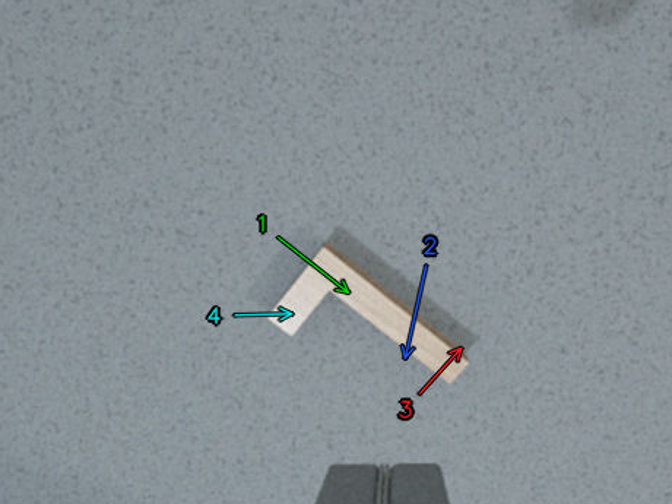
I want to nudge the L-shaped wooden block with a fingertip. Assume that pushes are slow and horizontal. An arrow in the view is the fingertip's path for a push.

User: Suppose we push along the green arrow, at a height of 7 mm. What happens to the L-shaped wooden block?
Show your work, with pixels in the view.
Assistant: The push goes from (278, 237) to (348, 292).
In the view, it goes mostly right.
The center of mass is at (367, 310).
The push's line passes through the center of mass.
Pushing right, through the center of mass, slides it with almost no turn.
Answer: It slides along with almost no turn.
